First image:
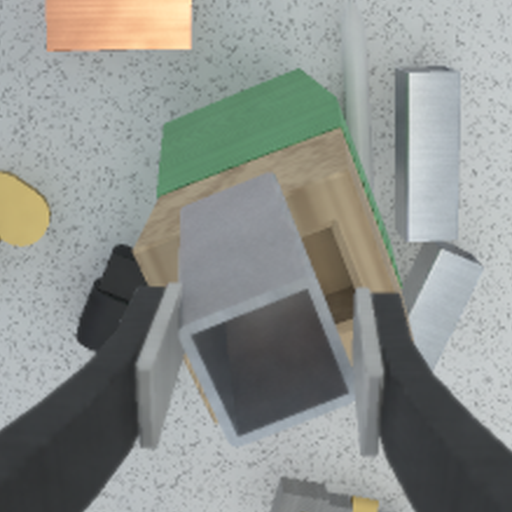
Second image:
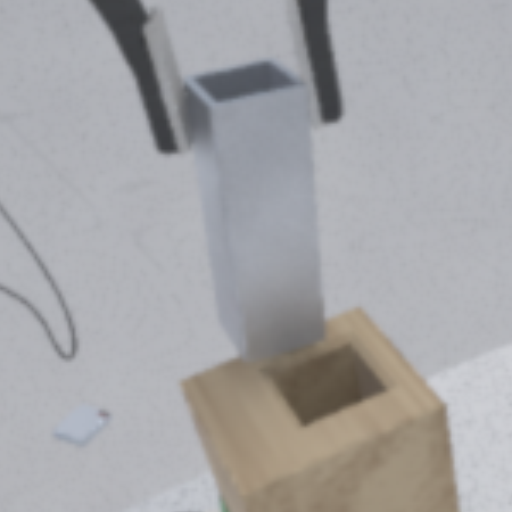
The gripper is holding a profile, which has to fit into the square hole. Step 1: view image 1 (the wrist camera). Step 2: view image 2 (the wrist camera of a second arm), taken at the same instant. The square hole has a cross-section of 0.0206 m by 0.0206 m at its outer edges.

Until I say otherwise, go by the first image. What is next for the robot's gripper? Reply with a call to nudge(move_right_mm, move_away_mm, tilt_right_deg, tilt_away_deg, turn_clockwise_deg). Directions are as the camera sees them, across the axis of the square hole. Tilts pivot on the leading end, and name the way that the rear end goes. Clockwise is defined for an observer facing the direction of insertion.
nudge(12.3, 13.1, -6, 2, 0)
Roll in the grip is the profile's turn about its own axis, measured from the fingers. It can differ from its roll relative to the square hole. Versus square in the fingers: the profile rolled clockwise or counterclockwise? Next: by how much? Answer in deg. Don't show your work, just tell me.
22° counterclockwise
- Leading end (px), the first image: (244, 235)
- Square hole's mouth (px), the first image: (301, 291)
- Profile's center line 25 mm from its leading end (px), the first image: (253, 277)
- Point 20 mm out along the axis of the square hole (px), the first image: (301, 331)
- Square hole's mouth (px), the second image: (326, 377)
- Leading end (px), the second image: (271, 328)
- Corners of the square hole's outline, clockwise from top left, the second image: (267, 371), (349, 336), (388, 384), (301, 421)
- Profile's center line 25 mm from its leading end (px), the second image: (260, 235)
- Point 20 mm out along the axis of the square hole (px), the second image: (309, 305)
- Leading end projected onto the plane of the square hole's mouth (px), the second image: (276, 347)
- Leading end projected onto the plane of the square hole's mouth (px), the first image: (246, 226)
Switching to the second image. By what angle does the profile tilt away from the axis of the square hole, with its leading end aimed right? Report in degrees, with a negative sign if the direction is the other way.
-7
